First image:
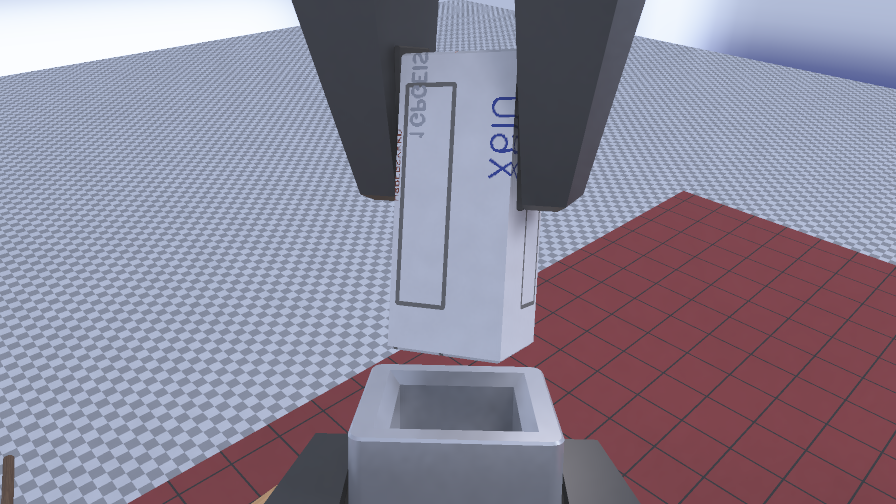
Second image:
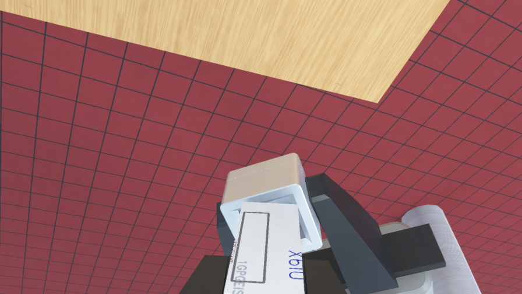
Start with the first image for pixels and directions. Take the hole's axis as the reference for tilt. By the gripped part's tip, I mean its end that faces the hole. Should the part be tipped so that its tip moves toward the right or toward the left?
Its tip should move toward the right.

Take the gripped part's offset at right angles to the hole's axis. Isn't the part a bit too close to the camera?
No

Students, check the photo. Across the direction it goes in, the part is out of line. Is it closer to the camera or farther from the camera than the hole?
Farther

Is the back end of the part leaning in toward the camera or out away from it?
away

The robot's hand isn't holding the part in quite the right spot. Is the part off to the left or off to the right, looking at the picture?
It's off to the right.
